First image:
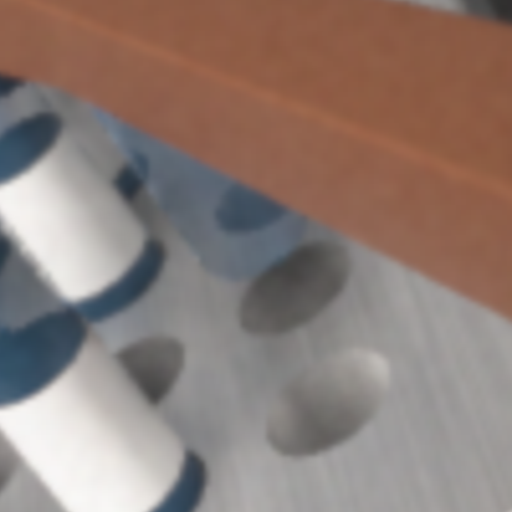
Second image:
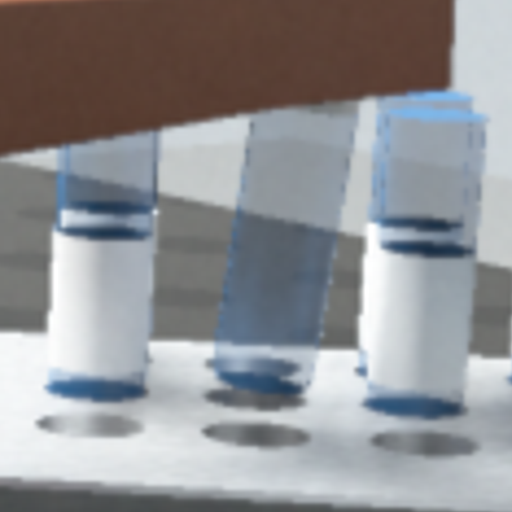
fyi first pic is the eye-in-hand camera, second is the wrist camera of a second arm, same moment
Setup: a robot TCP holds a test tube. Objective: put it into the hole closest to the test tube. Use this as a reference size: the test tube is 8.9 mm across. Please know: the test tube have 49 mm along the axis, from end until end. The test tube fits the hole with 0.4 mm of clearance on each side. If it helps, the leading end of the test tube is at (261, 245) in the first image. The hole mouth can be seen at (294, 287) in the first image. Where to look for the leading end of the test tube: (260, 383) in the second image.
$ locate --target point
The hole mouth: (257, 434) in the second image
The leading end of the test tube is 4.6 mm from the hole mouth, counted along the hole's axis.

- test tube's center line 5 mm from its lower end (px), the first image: (225, 193)
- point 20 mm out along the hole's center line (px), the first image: (151, 91)
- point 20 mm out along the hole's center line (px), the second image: (272, 206)
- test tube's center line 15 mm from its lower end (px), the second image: (288, 213)
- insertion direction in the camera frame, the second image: [-0.04, 0.96, 0.28]
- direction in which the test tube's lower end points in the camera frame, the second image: [-0.14, 0.95, 0.28]
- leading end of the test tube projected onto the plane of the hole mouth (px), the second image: (257, 434)
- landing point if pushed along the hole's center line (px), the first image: (293, 288)
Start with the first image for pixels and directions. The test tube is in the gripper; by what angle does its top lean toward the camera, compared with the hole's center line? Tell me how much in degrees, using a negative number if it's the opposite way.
-5
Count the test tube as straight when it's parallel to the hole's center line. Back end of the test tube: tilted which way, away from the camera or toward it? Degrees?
Away from the camera, 5°
